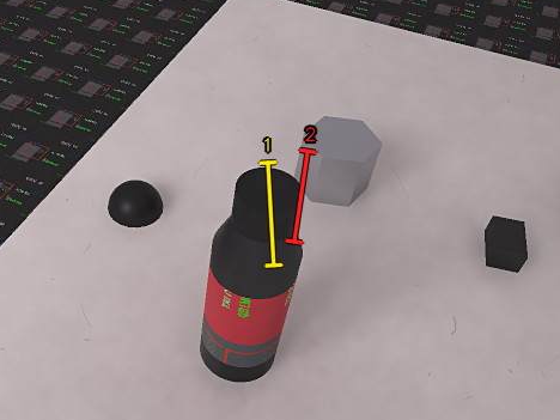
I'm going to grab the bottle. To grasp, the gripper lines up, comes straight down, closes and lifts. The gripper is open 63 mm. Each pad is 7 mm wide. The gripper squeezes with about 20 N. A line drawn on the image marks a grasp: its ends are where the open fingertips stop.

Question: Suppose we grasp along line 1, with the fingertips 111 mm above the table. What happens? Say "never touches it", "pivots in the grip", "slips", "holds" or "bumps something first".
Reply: holds
